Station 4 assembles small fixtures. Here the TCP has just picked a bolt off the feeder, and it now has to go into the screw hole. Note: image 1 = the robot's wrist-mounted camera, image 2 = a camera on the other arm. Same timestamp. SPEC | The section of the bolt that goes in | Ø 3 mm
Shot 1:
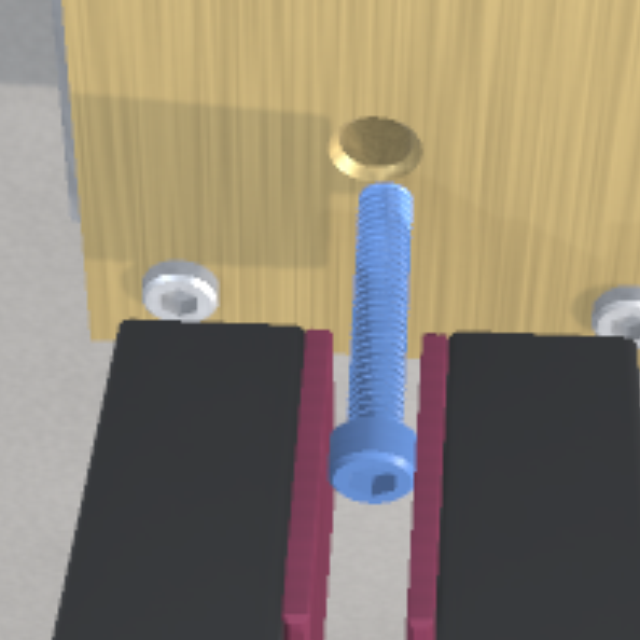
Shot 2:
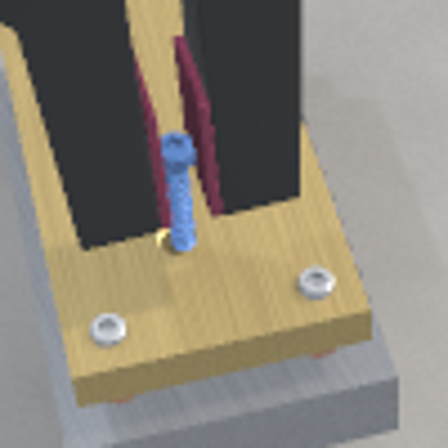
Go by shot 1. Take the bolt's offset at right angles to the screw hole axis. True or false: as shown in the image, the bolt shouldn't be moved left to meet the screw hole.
False
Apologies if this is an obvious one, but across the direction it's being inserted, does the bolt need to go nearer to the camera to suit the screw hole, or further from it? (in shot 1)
nearer
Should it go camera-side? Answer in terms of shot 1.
Yes.
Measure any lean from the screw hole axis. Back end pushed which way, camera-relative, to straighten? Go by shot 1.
Toward the camera.
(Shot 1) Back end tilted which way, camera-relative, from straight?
Away from the camera.
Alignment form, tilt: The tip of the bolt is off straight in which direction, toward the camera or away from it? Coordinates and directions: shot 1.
The tip is off straight by 3° toward the camera.
